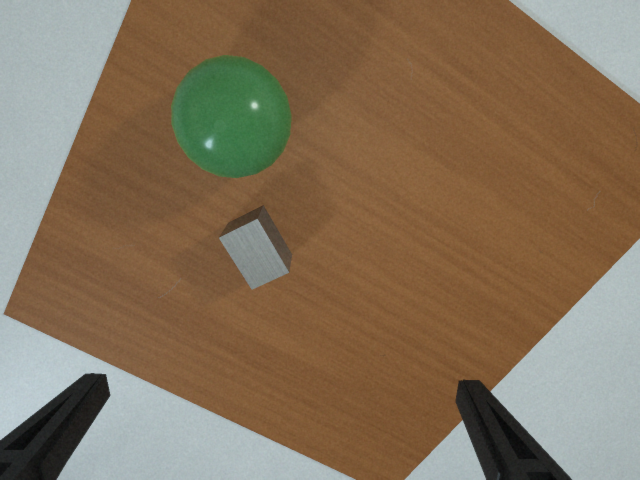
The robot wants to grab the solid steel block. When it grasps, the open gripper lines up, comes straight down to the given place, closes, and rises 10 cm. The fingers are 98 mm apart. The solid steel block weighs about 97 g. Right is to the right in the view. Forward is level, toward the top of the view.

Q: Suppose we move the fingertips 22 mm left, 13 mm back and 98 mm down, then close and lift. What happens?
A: A finger catches its edge, and pushes it aside.

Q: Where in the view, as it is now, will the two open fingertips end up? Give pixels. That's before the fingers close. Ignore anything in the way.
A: [160, 271] and [354, 274]

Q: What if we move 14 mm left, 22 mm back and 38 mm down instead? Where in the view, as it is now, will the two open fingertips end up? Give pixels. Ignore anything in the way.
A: [129, 361] and [385, 365]

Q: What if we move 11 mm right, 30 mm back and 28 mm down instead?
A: [187, 398] and [454, 403]
